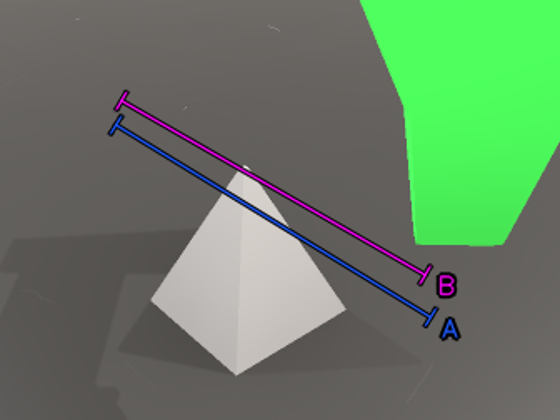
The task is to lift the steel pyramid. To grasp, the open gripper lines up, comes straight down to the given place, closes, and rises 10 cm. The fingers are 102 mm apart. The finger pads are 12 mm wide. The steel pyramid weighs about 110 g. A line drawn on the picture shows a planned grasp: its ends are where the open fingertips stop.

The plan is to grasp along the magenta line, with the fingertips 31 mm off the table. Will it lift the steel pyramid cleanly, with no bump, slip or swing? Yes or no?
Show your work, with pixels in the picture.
Open fingertips: (121, 100) and (425, 275)
Way in: clear.
The fingers overlap it by 7 mm from their tips.
Width at the pads: 6 mm
Once gripped, the pads press on it about 25° from head-on.
Weight: about 110 g
Center of mass: (246, 272), 2 mm horizontally from the middle of where it's gripped
The pads can hold that.
Answer: Yes
